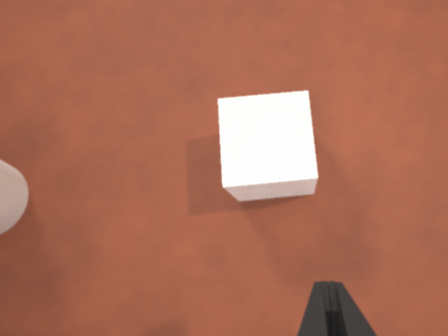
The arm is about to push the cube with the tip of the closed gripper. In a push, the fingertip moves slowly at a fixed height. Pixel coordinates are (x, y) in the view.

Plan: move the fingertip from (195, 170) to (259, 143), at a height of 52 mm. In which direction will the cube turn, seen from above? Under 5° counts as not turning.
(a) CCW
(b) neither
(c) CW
b
